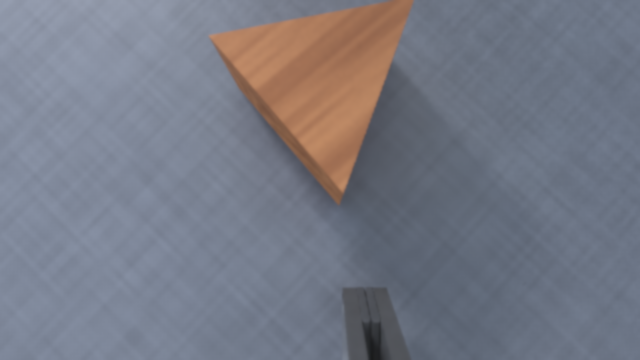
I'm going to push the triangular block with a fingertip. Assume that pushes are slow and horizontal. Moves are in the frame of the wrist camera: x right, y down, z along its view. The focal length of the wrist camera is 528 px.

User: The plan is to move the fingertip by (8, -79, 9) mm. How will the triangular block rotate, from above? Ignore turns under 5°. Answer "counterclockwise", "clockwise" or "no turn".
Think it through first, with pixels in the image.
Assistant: The push goes from (363, 317) to (390, 37).
In the image, it goes mostly up.
The center of mass is at (322, 98). Projected to the push's height, it's at (323, 109).
The push's line passes right of the center of mass.
Pushing up, right of the center of mass, turns it counterclockwise.
Answer: counterclockwise
